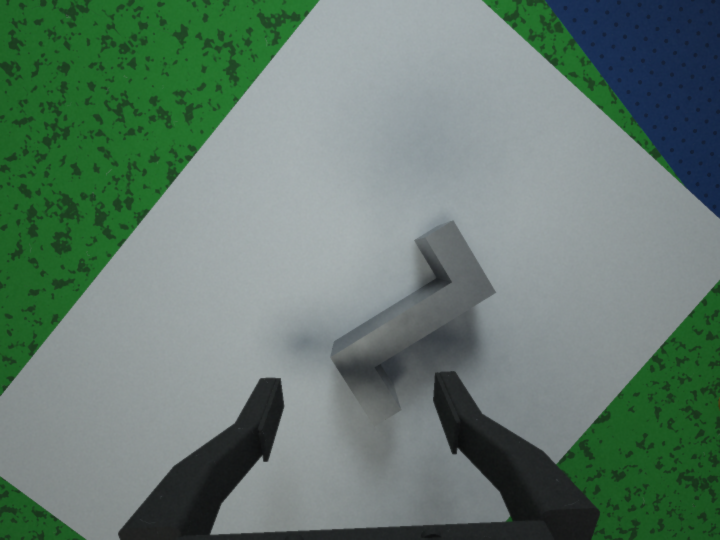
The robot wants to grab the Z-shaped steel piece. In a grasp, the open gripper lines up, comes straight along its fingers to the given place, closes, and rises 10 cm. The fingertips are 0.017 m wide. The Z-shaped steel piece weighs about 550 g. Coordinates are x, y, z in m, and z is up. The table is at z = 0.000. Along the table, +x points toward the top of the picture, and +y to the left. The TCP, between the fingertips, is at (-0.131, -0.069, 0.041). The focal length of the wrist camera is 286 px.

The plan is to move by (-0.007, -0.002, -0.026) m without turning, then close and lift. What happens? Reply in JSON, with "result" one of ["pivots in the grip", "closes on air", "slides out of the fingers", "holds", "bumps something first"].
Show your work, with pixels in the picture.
Open fingertips: (298, 382) and (424, 377)
Their height above the table: 0.015 m
Way in: clear.
The fingers overlap it by 0.016 m from their tips.
Width at the pads: 0.027 m
Once gripped, the pads press on it head-on.
Weight: about 550 g
Center of mass: (408, 319)
The pads can hold that.
Answer: {"result": "holds"}

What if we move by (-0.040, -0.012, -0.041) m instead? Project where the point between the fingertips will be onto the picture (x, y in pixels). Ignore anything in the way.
(375, 419)

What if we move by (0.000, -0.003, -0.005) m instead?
(364, 384)
